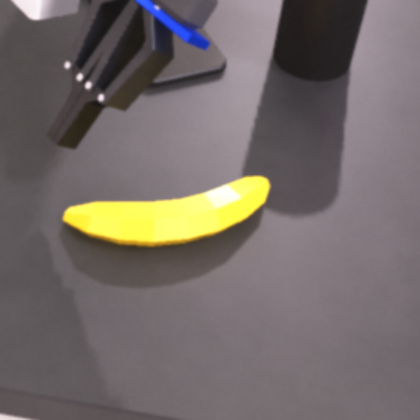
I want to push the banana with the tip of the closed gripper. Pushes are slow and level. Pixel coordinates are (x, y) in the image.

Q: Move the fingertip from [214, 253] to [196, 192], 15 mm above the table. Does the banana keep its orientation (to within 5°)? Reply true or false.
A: false
